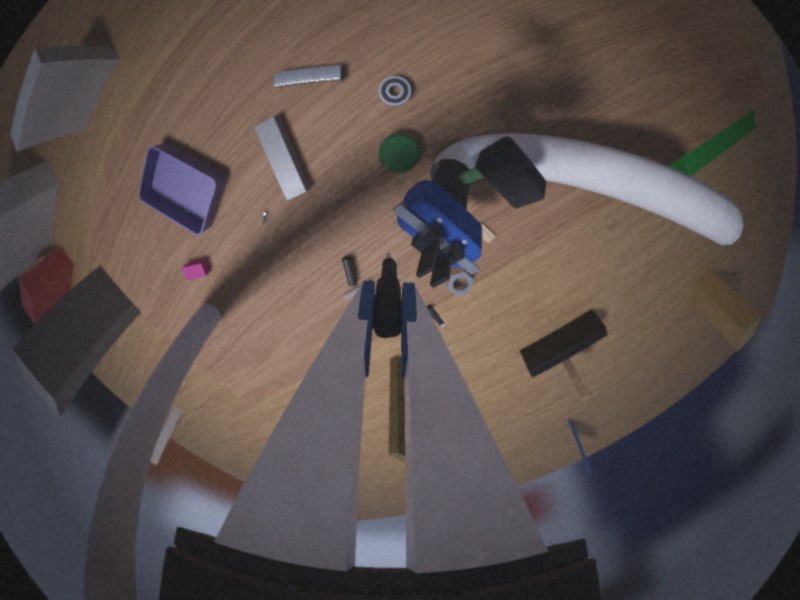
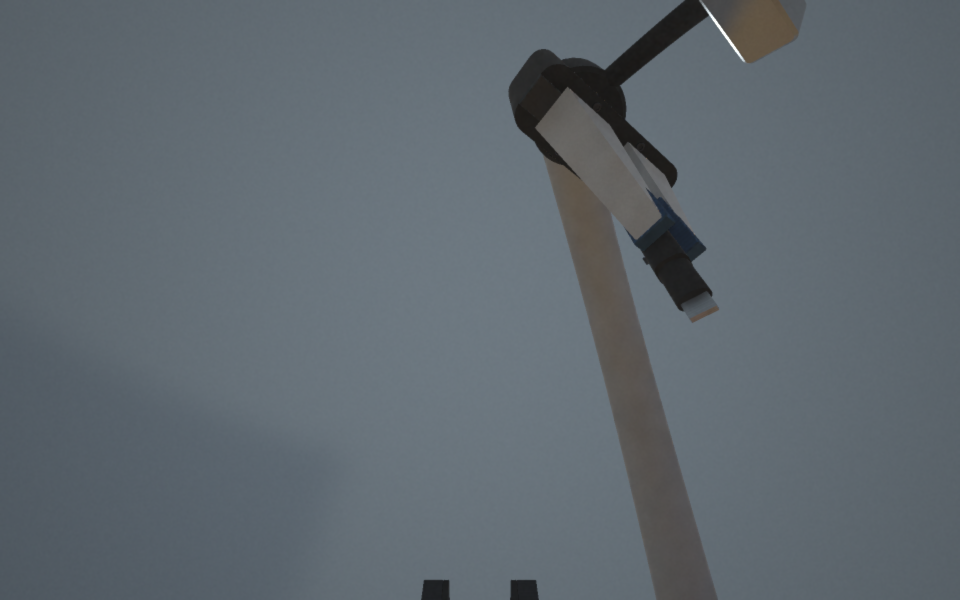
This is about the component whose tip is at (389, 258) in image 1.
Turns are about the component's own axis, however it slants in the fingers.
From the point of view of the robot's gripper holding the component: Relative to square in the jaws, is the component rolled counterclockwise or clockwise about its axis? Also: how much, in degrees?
Counterclockwise, 15°
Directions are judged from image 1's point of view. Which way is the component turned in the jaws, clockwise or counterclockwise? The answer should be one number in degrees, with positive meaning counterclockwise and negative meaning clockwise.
15
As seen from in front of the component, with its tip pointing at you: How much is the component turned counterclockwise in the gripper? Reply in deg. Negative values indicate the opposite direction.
-15
